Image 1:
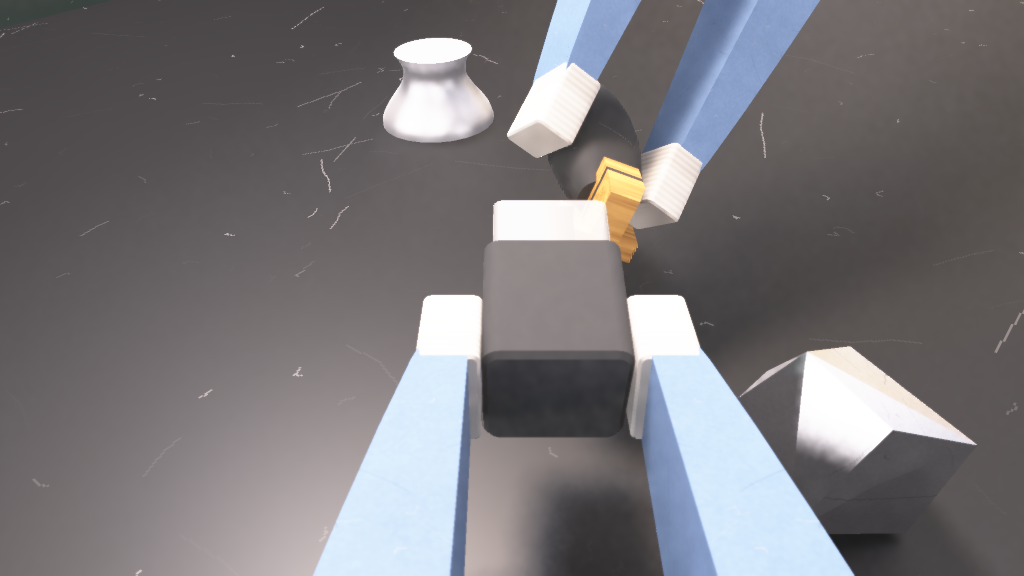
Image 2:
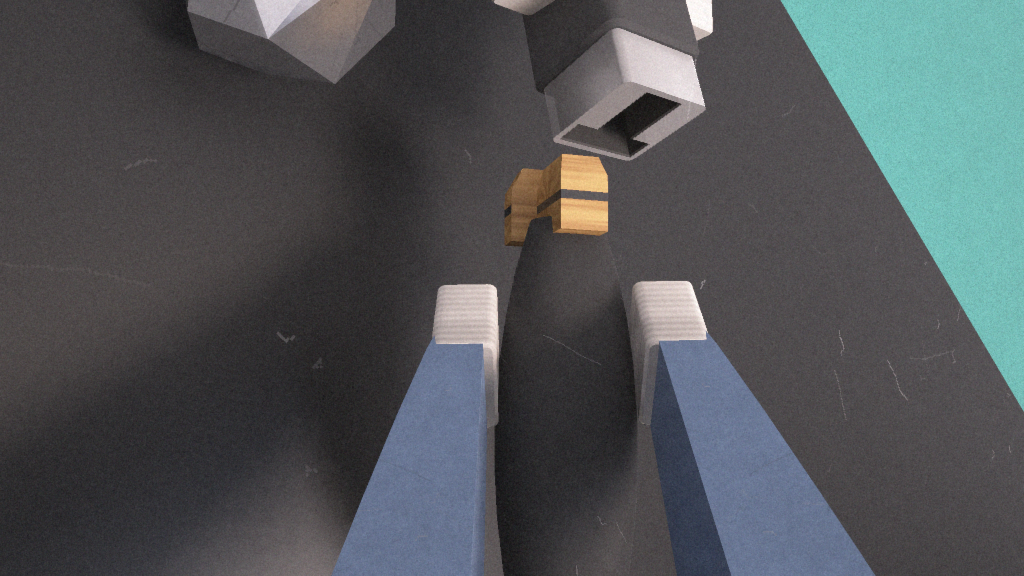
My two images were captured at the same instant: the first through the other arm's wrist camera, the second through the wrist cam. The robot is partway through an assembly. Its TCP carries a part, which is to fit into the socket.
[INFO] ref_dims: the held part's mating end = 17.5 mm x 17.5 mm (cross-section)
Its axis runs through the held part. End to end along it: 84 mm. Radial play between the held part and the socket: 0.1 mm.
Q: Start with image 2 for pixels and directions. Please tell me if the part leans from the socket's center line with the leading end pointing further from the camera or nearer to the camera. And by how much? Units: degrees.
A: 10 degrees nearer

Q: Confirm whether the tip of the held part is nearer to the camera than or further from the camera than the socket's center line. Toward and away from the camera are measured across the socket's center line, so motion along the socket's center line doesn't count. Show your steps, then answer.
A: Image 2: leading end at (566, 166), socket at (628, 124)
Image 1: leading end at (611, 225), socket at (547, 241)
Let g be the gap along the axis, d the offset away from image 2's camera, and s the offset to the right in image 2
s ≈ -12.3 mm
In image 2 it looks 4.4 mm out along the axis: 0.87 g + 0.49 d + 0.02 s = 4.4
In image 1 it looks 2.7 mm out along the axis: 0.7 g - 0.44 d + 0.56 s = 2.7
Solving: g = 9.3 mm, d = -7.0 mm
Answer: nearer

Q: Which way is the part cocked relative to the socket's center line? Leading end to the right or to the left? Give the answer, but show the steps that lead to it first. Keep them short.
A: Leading end at (566, 166)
50 mm back along its center line: (566, 458)
If it were straight, that would be at (620, 453)
The difference has a component of 58.9 px to the left
At about 6.25 px/mm, that's 58.9 / 6.25 = 9.4 mm
Its back end leans asin(9.4 / 50) = 11° that way, so its leading end points to the right
Answer: right

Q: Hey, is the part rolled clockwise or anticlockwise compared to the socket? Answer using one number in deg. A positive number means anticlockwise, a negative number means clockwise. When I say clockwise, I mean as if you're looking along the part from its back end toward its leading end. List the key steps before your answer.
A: Across its leading end, its midline runs from (528, 163) to (603, 170)
Matched to the socket, that would run from (535, 159) to (595, 173)
So it's rolled about 21° anticlockwise
Answer: 21
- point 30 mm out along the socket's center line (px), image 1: (543, 146)
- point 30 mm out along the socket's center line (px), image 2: (662, 275)
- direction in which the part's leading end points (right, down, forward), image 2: [0.01, -0.99, 0.14]
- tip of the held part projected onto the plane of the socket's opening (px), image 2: (557, 121)
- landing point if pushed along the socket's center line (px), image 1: (615, 257)

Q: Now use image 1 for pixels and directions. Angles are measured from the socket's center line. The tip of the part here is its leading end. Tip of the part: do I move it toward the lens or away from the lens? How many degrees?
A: Away from the lens, 15°

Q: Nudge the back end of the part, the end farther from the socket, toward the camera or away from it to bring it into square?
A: Toward the camera
